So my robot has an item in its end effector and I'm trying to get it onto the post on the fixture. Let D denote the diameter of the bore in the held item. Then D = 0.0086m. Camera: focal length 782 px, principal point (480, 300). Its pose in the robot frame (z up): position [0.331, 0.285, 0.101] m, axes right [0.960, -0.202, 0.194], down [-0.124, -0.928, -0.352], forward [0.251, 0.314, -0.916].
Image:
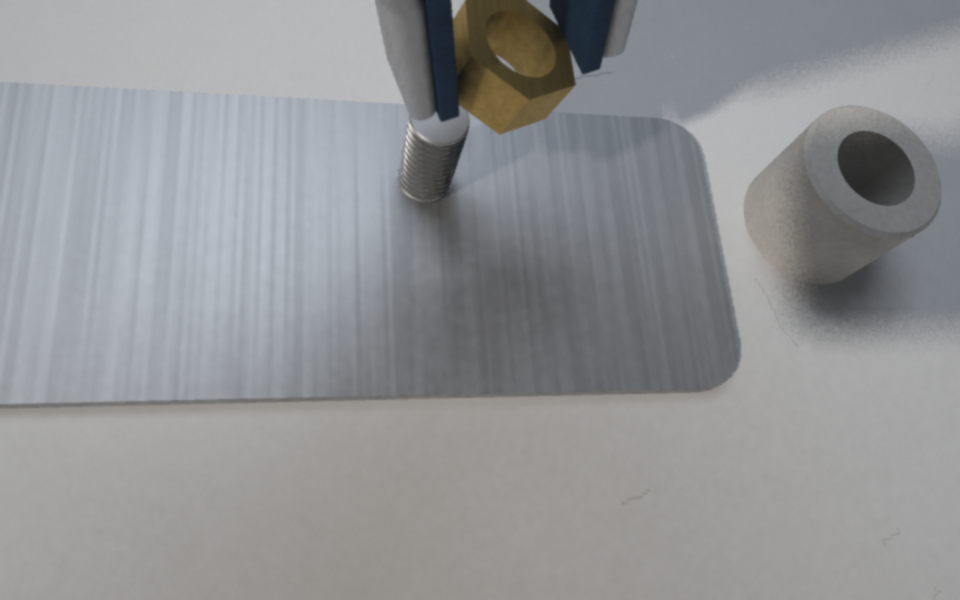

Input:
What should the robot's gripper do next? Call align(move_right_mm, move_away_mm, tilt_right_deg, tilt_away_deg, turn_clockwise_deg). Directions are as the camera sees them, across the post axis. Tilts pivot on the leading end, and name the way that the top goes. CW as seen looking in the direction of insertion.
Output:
align(-4.7, 0.2, -14, -8, 0)
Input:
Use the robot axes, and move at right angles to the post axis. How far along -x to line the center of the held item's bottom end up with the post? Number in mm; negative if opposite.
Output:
4.2
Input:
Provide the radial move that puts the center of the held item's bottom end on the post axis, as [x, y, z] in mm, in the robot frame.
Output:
[-4.2, 2.2, 0.0]
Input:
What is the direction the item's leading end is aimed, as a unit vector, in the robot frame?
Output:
[-0.28, -0.01, -0.96]
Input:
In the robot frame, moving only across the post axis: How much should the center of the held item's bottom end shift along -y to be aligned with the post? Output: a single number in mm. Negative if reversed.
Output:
-2.2
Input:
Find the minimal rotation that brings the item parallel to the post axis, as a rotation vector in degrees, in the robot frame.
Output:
[1, -16, 0]
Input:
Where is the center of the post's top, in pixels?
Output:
(439, 117)
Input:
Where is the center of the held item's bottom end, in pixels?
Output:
(491, 82)
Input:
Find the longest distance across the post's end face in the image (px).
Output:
61
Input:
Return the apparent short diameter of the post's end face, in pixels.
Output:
51
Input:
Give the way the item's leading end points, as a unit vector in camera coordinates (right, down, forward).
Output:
[-0.45, 0.39, 0.80]
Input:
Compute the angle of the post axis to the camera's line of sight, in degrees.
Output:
35
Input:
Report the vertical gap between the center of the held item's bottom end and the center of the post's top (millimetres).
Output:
10.0
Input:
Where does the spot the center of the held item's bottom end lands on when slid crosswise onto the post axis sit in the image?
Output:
(452, 67)
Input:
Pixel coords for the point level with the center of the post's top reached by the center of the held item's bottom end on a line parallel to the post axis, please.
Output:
(475, 130)
